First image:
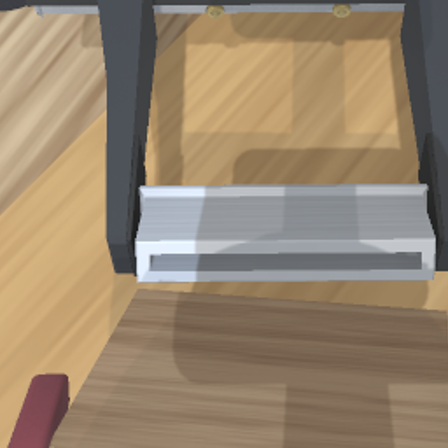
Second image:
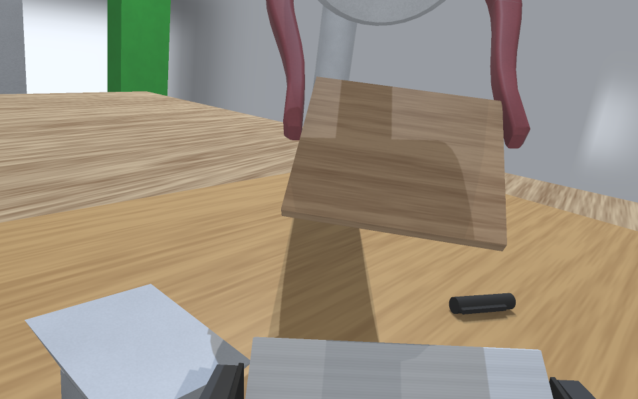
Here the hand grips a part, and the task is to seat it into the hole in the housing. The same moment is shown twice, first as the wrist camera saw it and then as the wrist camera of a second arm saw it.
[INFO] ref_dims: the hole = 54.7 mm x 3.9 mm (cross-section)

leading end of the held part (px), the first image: (289, 307)
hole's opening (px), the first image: (285, 261)
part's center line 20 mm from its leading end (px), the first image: (274, 366)
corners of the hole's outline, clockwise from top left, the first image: (149, 254), (422, 252), (421, 269), (150, 271)
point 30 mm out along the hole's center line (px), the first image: (289, 349)
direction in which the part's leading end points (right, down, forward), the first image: [0.14, -0.20, 0.97]
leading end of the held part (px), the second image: (390, 230)
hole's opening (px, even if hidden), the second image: (393, 351)
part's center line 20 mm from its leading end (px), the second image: (398, 165)
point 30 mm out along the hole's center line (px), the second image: (386, 236)
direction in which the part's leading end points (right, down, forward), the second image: [-0.18, 0.82, -0.55]
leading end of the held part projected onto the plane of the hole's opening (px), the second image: (398, 338)
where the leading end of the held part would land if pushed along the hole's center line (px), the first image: (285, 232)

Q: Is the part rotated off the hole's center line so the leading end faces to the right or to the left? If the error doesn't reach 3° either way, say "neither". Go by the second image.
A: left

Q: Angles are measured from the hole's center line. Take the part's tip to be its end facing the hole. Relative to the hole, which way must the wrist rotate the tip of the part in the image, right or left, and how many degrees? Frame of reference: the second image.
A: Right, 9 degrees

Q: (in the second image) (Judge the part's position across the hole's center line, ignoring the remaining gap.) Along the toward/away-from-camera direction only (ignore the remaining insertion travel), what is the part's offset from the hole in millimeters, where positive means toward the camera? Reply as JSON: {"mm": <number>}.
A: {"mm": 6.6}

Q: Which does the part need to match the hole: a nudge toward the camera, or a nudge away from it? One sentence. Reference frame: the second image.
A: It needs a nudge away from the camera.

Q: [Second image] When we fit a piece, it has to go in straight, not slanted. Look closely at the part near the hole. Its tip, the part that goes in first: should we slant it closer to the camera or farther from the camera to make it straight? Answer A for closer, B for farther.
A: A

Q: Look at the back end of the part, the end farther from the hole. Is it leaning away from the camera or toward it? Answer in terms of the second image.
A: Toward it

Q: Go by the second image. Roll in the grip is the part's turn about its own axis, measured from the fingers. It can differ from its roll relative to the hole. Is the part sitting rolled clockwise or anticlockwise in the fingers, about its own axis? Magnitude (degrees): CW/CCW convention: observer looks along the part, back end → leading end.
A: 0°
